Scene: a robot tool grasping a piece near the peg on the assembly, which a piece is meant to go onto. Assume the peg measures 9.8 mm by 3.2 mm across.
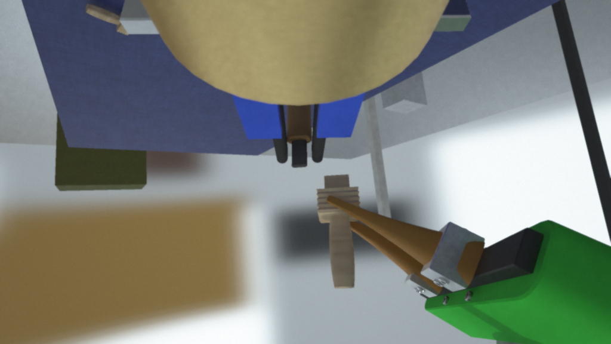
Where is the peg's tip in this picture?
[299, 166]
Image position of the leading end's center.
[336, 177]
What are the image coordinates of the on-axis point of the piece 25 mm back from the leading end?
[339, 214]
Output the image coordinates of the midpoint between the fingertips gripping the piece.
[328, 205]
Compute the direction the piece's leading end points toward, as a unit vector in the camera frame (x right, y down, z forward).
[-0.02, -0.89, 0.45]
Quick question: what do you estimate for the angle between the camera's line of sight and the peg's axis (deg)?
62.3
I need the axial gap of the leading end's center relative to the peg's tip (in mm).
1.7
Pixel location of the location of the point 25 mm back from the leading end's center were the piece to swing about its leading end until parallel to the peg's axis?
[338, 214]
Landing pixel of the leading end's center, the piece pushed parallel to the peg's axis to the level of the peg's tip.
[336, 175]
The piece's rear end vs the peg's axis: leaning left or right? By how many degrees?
0.2° right
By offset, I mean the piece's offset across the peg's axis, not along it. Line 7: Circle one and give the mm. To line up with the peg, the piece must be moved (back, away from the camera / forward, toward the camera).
Forward, toward the camera, 14.1 mm
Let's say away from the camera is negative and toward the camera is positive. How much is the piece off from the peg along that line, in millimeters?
-14.1 mm
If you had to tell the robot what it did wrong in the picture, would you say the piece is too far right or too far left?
I'd say it's too far right.
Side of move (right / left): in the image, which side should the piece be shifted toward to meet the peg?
Left
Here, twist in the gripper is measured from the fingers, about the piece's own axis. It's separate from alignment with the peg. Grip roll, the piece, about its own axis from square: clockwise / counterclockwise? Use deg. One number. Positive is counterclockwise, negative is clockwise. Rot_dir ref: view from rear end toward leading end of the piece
0.0
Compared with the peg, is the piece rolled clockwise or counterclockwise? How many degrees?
0.0°
